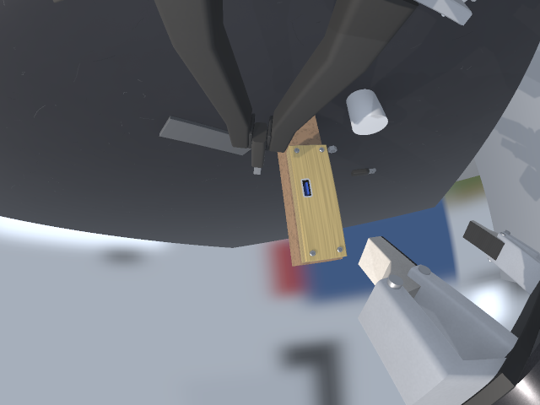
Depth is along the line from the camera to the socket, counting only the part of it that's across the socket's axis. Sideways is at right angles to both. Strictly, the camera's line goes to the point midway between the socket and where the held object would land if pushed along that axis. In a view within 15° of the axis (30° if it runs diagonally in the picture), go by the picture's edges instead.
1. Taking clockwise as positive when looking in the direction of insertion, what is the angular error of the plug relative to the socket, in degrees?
11°

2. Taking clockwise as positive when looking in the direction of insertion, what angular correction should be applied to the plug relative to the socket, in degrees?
-11°

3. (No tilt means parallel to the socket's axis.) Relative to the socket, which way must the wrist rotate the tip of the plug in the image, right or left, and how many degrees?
Left, 2 degrees

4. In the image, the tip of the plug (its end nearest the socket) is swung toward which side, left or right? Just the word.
right

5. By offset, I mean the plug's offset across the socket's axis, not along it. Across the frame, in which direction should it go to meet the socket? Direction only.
right

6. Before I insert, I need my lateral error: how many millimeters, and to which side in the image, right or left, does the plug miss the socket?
37 mm, left

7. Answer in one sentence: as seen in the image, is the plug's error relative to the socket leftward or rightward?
Its error is leftward.
